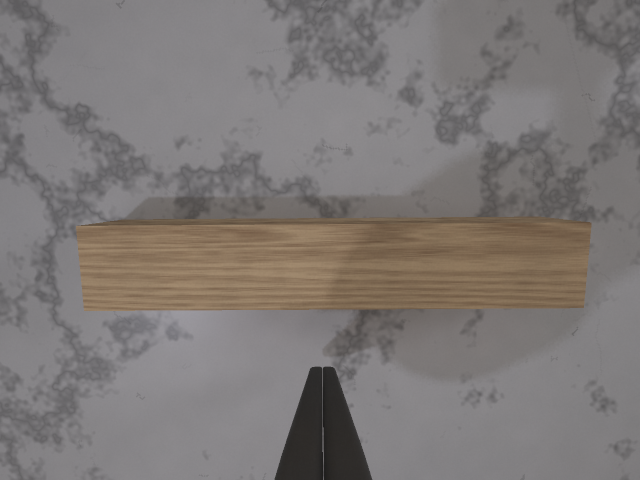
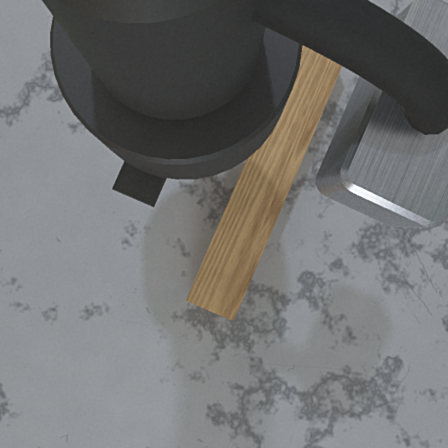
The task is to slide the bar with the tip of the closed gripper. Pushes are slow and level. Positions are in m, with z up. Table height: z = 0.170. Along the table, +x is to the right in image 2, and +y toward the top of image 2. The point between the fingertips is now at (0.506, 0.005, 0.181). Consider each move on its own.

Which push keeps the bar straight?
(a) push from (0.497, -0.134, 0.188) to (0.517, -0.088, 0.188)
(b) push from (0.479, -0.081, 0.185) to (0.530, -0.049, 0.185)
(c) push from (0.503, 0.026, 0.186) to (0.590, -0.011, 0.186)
(a)

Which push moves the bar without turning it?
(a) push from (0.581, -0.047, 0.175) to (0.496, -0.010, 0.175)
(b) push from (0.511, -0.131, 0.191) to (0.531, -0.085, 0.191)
(b)

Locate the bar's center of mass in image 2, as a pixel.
(266, 176)

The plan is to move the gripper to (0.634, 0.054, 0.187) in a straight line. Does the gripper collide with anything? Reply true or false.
true

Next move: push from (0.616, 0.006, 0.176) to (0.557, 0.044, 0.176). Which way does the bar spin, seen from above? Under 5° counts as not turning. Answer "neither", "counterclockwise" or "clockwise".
counterclockwise

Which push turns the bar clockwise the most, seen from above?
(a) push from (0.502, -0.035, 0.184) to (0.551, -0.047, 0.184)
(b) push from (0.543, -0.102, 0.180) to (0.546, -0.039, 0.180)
(b)

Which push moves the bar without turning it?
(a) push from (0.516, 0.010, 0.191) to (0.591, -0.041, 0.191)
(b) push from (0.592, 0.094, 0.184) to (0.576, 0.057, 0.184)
(b)

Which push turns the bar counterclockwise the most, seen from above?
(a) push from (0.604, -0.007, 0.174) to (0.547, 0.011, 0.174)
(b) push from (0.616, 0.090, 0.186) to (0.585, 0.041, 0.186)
(a)

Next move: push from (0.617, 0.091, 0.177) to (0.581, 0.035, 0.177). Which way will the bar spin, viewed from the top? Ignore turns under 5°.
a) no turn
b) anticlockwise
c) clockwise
a

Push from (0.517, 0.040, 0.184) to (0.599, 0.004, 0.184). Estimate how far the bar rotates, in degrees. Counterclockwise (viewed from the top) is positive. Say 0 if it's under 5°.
-33
